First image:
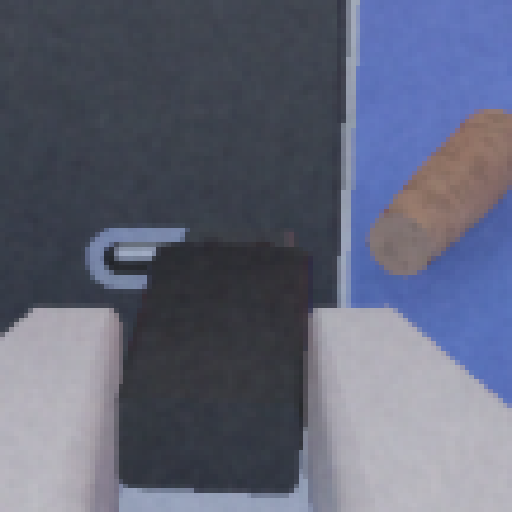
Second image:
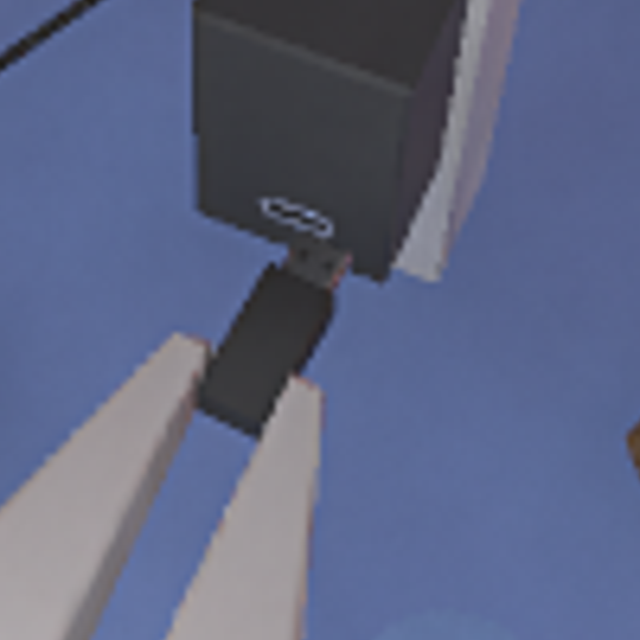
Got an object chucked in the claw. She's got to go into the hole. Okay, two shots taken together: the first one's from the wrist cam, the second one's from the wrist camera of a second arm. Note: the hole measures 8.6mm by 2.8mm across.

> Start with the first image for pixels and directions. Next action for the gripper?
Tilt the object's tail end 5° to the right, pivoting on its tip. Shift the object 5.9 mm to the left and 3.6 mm away from the viewer. Then push it straight in.
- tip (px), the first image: (240,240)
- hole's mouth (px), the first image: (160,258)
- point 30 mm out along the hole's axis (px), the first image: (145,474)
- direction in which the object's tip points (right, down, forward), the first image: [0.07, -0.45, 0.89]
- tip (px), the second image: (326,245)
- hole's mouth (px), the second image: (297,216)
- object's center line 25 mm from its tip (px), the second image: (239,397)
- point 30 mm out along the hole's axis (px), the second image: (210,402)
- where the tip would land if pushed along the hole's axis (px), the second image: (338,219)
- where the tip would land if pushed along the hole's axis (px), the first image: (239,216)
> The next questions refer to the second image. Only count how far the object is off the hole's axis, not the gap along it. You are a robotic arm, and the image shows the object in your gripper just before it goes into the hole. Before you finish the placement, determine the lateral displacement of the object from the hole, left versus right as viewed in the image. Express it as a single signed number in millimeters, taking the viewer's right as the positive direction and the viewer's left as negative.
+5.3 mm
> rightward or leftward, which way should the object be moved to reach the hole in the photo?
leftward
